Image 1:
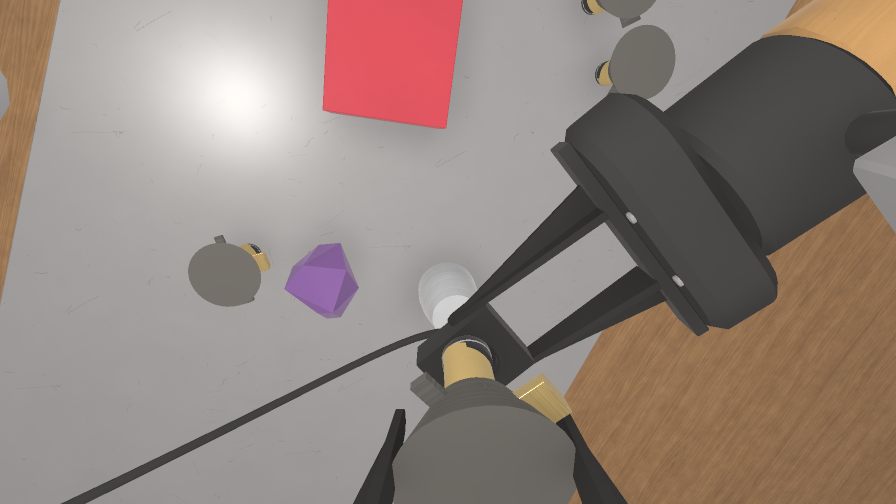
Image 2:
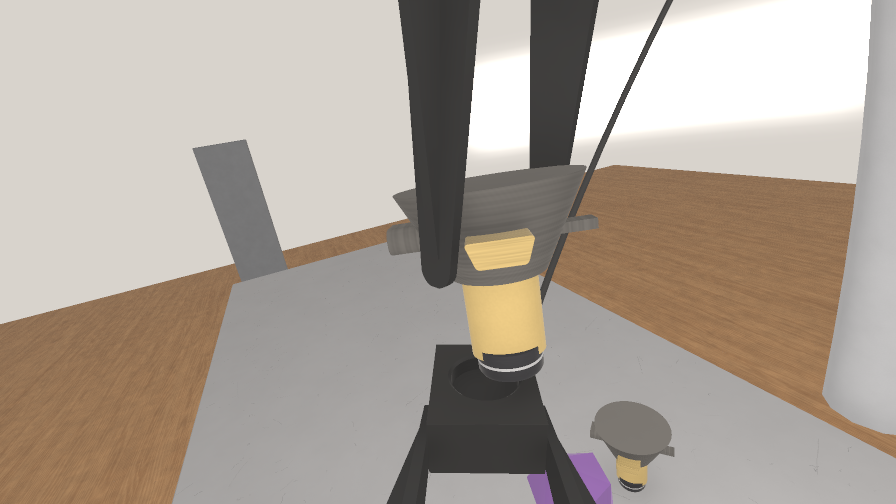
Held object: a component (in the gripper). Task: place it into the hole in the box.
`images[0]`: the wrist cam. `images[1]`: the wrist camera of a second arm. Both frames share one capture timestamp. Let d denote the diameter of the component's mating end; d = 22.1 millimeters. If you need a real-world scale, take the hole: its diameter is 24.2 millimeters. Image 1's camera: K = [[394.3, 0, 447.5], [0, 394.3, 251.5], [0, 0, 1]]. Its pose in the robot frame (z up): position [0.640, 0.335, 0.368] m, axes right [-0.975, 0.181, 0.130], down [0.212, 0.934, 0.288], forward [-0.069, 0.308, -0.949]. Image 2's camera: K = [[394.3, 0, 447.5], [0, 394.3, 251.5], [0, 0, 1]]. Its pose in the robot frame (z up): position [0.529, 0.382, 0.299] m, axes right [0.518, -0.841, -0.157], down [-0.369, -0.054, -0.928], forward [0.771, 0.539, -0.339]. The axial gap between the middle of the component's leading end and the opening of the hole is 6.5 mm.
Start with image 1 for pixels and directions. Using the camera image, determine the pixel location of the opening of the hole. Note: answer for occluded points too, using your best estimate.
(472, 366)
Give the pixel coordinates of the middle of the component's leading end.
(466, 355)
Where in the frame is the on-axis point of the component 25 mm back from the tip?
(472, 394)
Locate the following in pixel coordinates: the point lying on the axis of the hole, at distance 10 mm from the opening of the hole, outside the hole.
(474, 376)
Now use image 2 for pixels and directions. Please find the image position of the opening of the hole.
(484, 375)
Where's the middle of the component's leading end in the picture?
(511, 364)
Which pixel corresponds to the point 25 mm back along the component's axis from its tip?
(502, 296)
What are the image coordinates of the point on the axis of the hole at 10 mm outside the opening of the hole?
(484, 350)
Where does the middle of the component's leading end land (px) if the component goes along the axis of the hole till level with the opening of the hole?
(510, 380)
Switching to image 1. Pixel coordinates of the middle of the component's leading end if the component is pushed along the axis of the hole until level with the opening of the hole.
(464, 349)
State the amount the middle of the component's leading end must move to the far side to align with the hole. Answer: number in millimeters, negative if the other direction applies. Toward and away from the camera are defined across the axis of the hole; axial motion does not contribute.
9.2
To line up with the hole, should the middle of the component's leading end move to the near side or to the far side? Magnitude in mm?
9.2 mm to the far side
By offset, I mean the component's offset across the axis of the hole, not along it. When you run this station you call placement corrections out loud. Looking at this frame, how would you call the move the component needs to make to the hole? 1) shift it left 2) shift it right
2
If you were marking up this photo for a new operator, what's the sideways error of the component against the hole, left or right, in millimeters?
Left, 1.9 mm
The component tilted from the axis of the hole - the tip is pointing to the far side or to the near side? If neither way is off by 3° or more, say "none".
near side
